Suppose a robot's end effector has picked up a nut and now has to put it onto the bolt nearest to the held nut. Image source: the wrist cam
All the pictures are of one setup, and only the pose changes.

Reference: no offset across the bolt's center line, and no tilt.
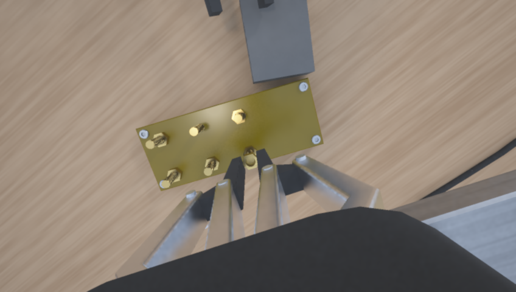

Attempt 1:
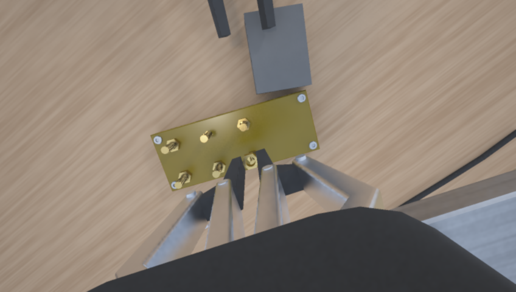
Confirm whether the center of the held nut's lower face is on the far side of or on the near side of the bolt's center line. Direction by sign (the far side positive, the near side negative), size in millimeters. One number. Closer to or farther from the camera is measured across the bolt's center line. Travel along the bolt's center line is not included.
-8
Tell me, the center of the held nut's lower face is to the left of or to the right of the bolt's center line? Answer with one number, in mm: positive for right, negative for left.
-2
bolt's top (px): [254, 163]
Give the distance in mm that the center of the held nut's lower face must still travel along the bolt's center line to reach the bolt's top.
Can't tell exactly from this far: probably 12 to 30 mm. A closer look would help.

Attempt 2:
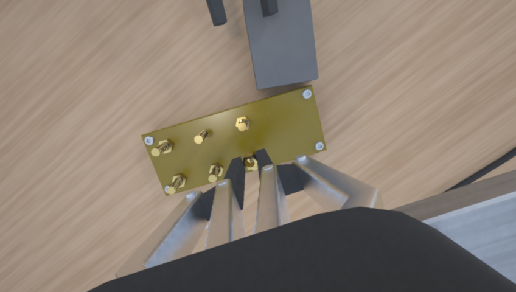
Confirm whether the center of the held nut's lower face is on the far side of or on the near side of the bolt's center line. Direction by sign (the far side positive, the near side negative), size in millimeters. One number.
-6
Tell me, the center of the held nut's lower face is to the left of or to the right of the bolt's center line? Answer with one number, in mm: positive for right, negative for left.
-2
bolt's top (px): [254, 166]
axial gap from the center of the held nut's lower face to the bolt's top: 2 mm

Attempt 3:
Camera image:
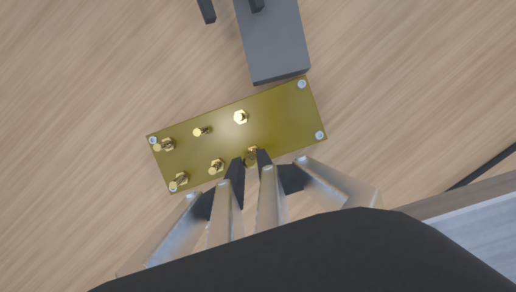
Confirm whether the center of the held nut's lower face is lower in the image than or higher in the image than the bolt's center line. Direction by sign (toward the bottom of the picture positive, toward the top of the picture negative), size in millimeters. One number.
2
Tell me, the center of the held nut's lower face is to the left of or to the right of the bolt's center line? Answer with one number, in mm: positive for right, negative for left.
-1
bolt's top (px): [252, 156]
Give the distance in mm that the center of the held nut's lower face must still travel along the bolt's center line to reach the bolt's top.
Can't tell exactly when looking along the axis: probably 0 to 15 mm. A side view would settle it.

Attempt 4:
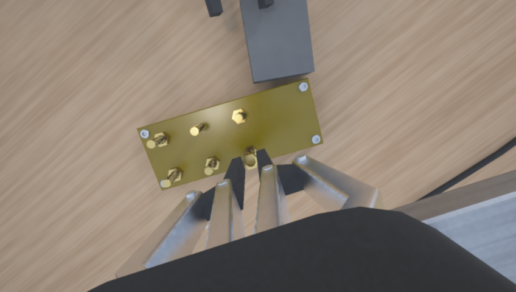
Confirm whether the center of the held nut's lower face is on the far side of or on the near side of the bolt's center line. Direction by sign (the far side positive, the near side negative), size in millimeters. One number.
0
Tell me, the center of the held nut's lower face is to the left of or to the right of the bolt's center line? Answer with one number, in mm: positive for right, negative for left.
0
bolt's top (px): [250, 158]
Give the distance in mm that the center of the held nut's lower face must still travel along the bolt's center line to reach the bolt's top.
Can't tell exactly from this far: probably 0 to 13 mm. A closer look would help.

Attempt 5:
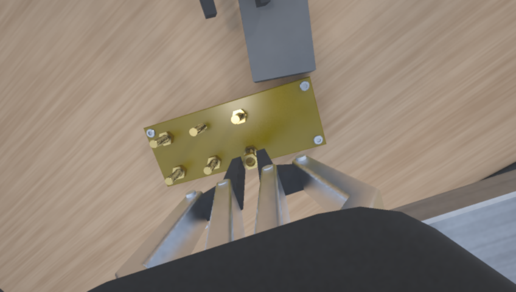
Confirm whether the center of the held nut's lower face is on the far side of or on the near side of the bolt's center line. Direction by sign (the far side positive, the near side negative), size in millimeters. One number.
-1
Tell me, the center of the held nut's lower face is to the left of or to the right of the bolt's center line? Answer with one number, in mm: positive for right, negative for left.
1
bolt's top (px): [248, 159]
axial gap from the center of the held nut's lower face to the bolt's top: 2 mm

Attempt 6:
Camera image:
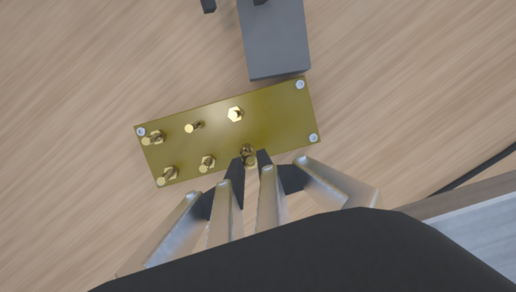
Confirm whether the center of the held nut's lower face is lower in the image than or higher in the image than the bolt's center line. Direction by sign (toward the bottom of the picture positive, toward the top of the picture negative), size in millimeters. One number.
2
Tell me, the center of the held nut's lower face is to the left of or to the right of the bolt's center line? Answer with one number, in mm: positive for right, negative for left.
3
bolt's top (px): [245, 156]
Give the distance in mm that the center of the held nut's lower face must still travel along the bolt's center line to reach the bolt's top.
Can't tell exactly when looking along the axis: probably 0 to 12 mm. A side view would settle it.

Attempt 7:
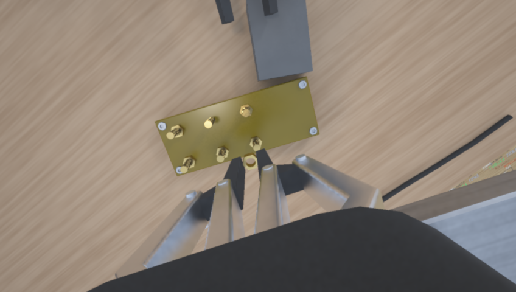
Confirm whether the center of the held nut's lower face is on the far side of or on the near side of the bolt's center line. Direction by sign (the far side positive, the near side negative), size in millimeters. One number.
0
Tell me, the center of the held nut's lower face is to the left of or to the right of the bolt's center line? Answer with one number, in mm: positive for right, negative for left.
-6
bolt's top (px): [256, 148]
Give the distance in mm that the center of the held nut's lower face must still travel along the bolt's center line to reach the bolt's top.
Can't tell exactly from this far: probably 21 to 39 mm. A closer look would help.
